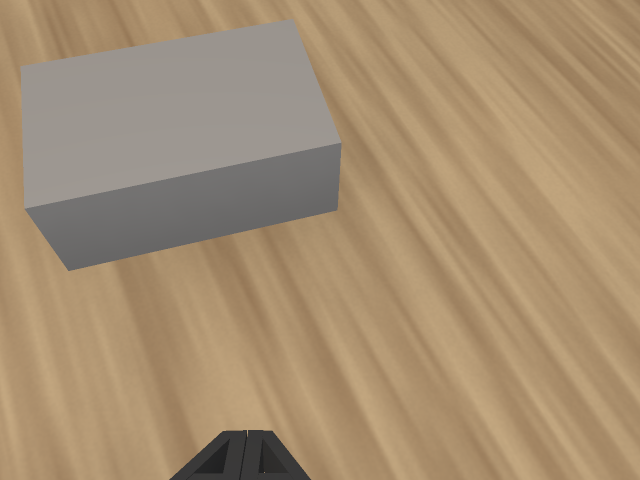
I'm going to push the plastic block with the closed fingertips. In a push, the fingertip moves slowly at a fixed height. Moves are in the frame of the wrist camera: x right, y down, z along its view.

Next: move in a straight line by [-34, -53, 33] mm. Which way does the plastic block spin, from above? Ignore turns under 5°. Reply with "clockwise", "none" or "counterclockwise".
clockwise
